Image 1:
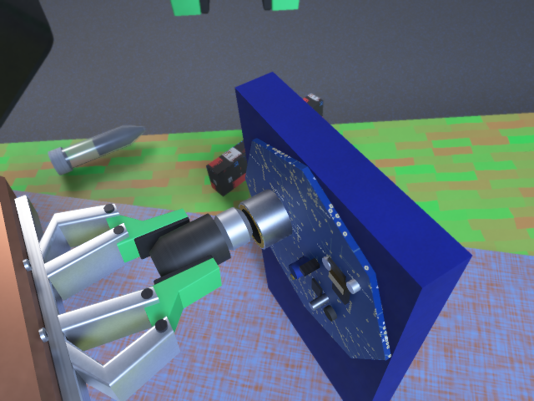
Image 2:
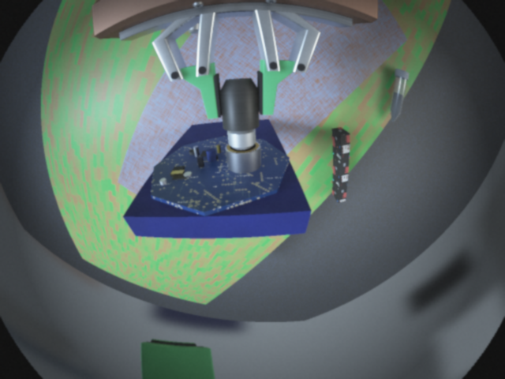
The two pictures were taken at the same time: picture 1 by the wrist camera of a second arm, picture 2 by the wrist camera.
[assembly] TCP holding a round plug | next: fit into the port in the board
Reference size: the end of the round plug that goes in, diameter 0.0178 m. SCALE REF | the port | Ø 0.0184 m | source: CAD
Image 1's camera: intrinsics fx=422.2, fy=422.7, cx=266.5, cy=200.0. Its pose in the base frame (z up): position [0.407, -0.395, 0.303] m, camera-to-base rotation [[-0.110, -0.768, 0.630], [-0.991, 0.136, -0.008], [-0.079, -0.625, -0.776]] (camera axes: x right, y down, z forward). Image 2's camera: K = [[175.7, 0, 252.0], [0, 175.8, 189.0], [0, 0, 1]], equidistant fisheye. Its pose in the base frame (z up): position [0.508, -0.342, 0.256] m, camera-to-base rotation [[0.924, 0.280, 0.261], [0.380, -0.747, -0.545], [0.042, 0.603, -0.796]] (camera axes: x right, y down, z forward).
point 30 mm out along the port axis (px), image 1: (193, 256)
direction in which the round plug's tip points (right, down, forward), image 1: [0.86, -0.44, 0.26]
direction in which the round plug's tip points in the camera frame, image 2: [0.03, 0.80, 0.60]
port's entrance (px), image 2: (242, 145)
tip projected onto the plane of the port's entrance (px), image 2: (242, 149)
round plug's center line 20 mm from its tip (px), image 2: (240, 116)
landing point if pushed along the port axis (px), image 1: (250, 219)

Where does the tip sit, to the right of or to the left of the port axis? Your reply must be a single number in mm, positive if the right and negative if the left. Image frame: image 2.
-0.4
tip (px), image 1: (245, 221)

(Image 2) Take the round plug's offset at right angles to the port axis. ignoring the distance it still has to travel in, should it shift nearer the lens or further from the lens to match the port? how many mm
further from the lens, 5.6 mm

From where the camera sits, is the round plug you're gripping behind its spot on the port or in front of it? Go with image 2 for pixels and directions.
In front
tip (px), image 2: (242, 146)
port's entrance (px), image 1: (251, 226)

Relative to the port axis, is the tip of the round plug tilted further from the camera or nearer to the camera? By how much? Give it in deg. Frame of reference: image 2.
0.0°
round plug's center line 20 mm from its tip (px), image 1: (206, 242)

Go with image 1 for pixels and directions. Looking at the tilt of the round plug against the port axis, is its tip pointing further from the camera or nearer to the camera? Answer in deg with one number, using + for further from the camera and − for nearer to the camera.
0.0
